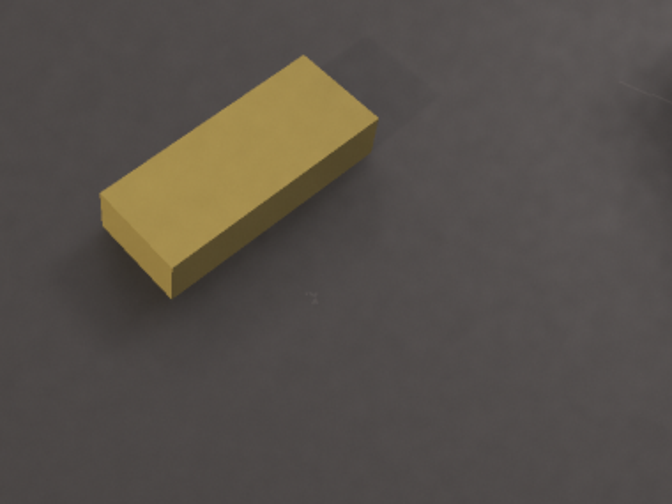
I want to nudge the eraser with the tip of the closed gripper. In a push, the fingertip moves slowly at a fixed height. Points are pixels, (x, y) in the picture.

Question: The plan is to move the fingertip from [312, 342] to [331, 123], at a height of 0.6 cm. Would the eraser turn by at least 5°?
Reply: Yes

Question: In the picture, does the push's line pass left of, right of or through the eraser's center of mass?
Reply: Right of it

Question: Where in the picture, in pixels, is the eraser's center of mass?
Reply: [240, 172]

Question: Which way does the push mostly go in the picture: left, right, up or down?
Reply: up
